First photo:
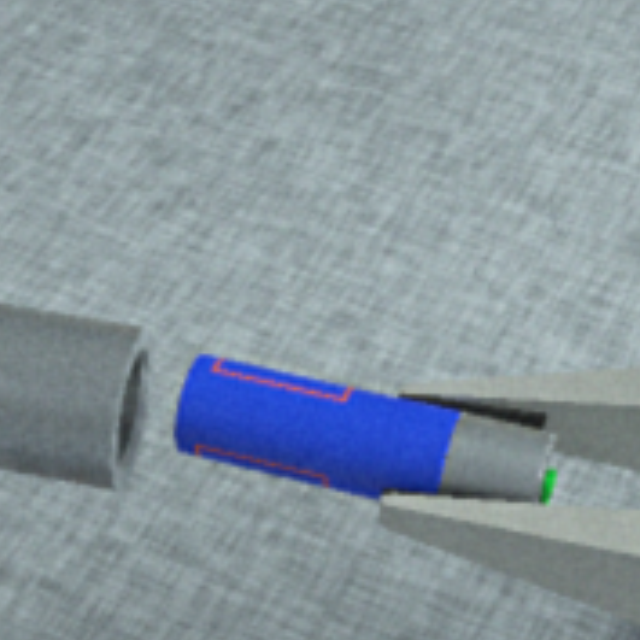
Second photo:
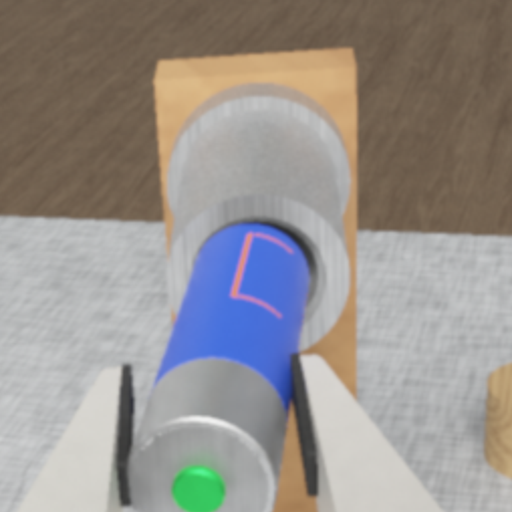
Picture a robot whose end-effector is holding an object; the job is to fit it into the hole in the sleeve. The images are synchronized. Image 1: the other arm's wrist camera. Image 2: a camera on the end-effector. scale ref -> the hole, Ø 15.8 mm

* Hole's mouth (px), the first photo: (133, 409)
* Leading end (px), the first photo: (189, 402)
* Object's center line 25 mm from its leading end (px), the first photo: (361, 443)
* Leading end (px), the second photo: (251, 277)
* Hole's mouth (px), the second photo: (257, 280)
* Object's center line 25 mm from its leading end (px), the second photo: (229, 367)
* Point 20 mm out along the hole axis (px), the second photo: (257, 349)
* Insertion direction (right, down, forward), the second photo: [0.12, -0.49, 0.87]
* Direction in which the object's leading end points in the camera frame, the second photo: [0.21, -0.47, 0.86]
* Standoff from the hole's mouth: 8 mm
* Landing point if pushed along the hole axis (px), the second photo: (251, 251)
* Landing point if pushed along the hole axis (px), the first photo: (131, 392)

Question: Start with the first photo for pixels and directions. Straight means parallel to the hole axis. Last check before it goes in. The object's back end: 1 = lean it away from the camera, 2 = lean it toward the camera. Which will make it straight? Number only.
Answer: 1

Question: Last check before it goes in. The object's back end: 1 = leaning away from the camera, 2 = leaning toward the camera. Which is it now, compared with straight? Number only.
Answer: 2

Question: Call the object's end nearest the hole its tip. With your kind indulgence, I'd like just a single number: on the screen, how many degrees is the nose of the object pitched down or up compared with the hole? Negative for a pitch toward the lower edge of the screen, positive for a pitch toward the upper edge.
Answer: +3°

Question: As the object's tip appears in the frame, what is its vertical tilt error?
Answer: Tip tilted up

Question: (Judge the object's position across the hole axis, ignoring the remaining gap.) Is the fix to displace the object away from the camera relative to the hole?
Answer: Yes

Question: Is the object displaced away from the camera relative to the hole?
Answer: No
